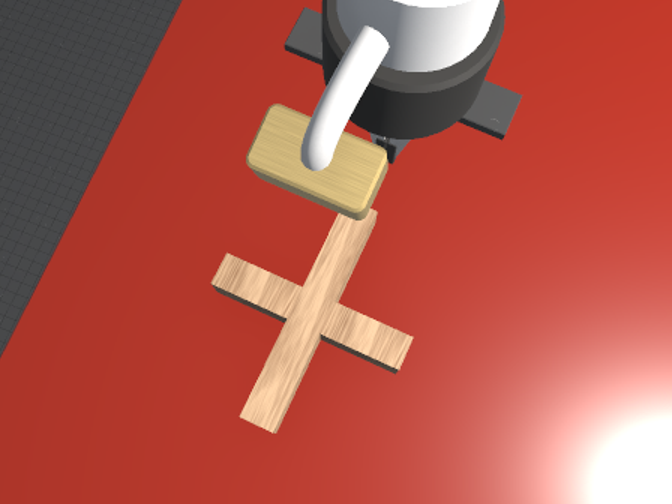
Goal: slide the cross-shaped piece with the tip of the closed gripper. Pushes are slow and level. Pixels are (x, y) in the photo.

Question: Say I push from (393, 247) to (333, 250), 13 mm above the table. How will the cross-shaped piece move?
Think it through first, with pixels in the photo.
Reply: In the photo, it goes mostly left.
The center of mass is at (311, 313).
The push's line passes above the center of mass.
Pushing left, above the center of mass, turns it counterclockwise.
Answer: It slides, and turns counterclockwise by about 15° (seen from above).
